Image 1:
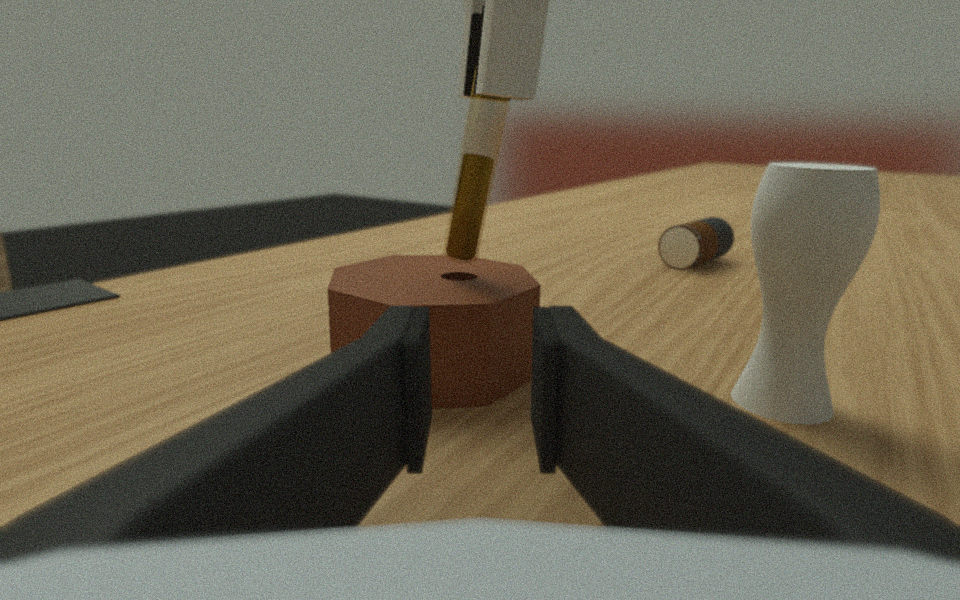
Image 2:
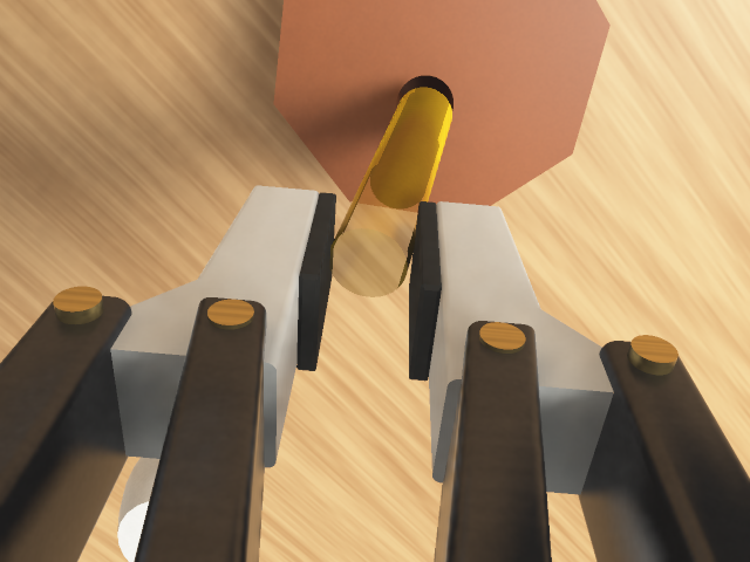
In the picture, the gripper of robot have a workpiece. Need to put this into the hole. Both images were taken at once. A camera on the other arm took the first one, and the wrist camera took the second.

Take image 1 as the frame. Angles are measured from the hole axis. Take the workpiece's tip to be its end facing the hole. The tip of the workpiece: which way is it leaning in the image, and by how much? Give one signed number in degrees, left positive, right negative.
9°
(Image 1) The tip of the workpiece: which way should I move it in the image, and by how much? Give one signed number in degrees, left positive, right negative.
-9°
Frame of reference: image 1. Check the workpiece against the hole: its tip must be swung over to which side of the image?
Right
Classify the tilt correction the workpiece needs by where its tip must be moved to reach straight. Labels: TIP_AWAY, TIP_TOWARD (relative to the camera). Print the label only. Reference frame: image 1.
TIP_TOWARD
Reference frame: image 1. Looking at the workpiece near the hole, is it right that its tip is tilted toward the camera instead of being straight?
No
